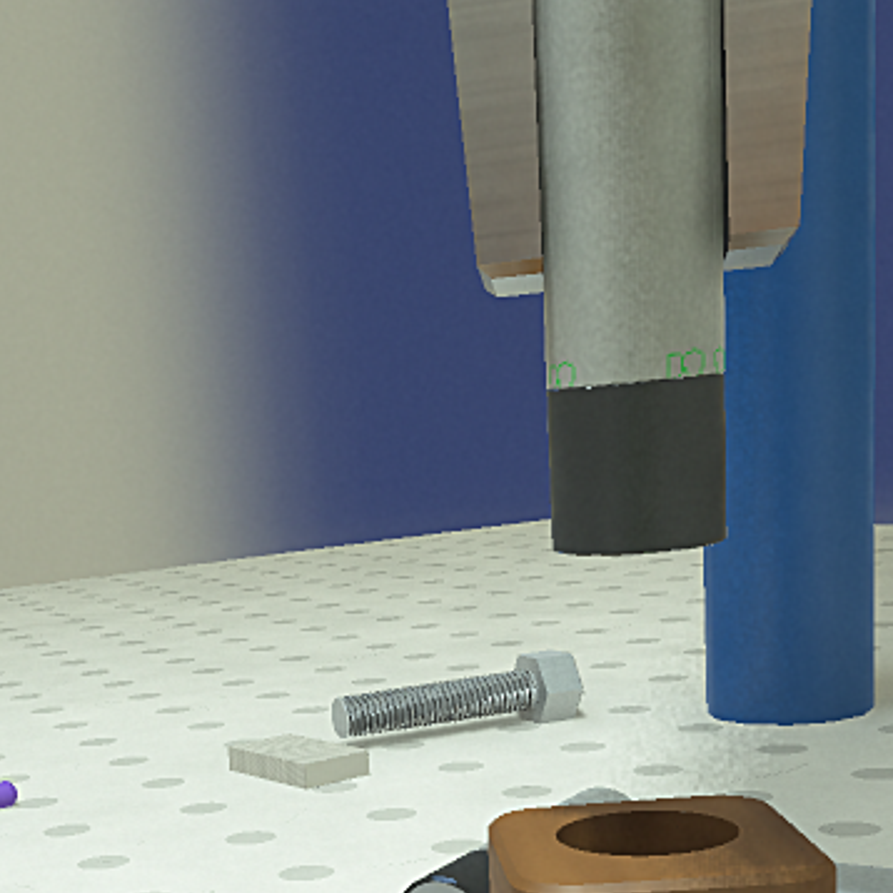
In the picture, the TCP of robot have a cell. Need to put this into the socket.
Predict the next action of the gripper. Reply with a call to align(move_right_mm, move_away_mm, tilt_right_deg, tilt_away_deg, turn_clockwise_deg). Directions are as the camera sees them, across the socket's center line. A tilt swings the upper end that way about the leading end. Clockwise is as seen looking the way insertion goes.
align(0.0, 0.5, 0, 0, 0)

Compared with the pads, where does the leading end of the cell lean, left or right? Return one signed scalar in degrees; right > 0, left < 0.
0
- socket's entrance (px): (646, 832)
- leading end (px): (638, 546)
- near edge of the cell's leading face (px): (638, 555)
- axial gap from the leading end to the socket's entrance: 32.7 mm
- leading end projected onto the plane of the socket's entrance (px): (646, 833)
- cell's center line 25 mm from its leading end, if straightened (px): (631, 310)
